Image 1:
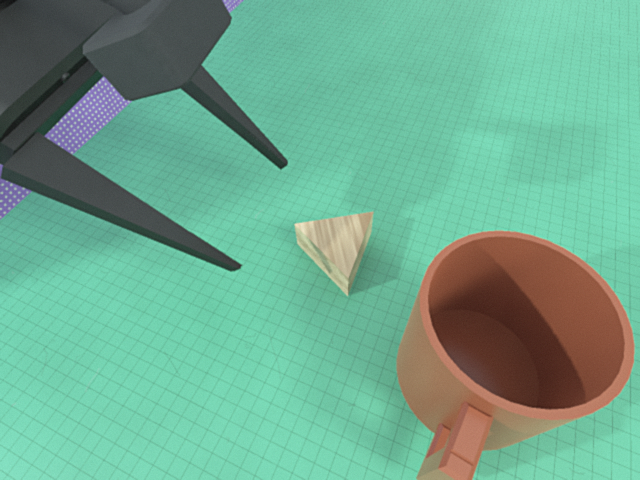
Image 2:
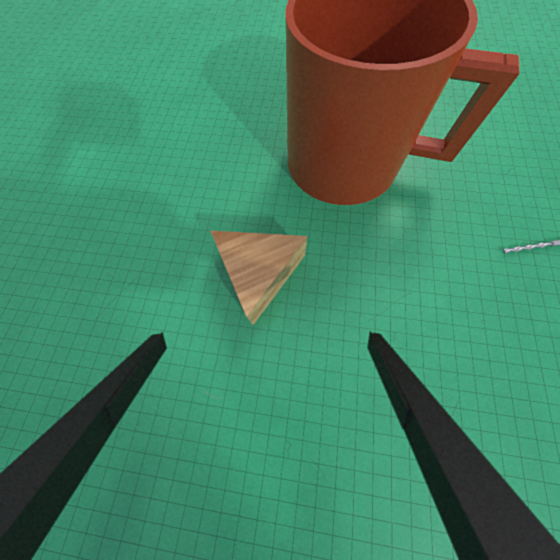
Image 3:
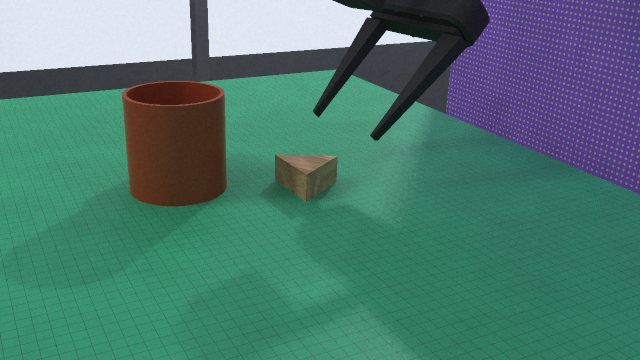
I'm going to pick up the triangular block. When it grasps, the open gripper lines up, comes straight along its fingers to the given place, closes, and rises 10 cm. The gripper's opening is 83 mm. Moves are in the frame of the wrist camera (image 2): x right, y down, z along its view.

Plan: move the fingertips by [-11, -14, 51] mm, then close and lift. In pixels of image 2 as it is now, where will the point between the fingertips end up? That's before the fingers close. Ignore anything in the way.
[252, 296]

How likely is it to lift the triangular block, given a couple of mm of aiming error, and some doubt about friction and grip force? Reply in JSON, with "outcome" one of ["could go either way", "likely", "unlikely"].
{"outcome": "could go either way"}

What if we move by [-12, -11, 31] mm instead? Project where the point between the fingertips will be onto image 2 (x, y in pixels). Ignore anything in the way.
[246, 305]

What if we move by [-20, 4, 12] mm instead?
[222, 341]
